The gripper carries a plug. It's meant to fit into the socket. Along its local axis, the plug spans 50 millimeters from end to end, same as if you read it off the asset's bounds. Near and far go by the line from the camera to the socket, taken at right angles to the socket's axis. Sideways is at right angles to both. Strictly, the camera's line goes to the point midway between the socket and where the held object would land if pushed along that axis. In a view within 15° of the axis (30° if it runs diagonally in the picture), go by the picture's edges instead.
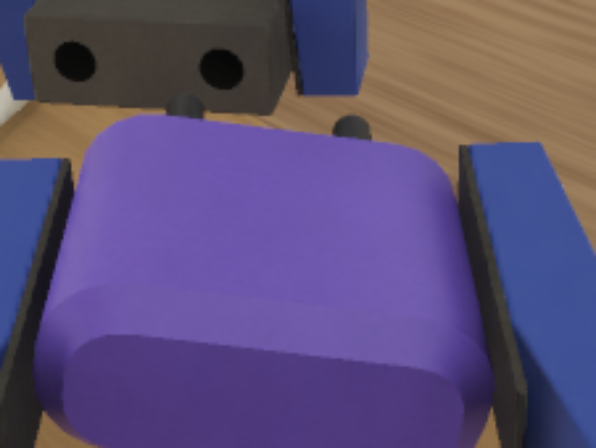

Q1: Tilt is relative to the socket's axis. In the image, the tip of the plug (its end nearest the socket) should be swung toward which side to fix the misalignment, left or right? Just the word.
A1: right

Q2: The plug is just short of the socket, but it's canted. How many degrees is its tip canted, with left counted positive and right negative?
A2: +10°

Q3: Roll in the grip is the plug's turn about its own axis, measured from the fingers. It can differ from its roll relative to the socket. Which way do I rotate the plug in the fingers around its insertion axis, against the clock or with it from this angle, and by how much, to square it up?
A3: Against the clock, 10°

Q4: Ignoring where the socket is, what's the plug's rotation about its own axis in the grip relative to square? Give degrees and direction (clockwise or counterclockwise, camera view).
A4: 10° clockwise

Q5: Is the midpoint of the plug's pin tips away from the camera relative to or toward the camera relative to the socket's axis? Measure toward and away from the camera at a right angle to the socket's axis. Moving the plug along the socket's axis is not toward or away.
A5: toward

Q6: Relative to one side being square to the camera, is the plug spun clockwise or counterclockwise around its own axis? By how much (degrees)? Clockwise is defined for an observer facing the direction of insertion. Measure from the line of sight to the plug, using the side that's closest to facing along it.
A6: clockwise, 7 deg

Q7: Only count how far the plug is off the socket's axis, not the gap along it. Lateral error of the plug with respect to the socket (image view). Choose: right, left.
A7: Right

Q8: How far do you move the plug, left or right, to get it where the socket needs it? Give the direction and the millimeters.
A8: 15.7 mm left

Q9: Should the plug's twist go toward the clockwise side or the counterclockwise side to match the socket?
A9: counterclockwise

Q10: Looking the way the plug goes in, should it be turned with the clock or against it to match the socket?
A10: Against it

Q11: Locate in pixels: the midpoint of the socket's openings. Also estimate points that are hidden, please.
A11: [147, 65]

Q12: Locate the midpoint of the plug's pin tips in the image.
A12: [268, 119]

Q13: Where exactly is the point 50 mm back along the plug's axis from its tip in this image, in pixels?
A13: [262, 408]

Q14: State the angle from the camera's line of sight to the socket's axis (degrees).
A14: 31 deg

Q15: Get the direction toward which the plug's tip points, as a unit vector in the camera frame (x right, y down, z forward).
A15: [0.02, -0.49, 0.87]

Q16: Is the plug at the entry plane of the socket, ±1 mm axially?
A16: no

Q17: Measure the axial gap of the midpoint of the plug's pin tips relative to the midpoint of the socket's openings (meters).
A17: 0.0120 m

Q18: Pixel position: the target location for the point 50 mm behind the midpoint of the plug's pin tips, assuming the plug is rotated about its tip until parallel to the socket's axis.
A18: [143, 398]

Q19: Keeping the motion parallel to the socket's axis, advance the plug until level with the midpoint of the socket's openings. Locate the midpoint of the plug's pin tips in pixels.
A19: [289, 74]
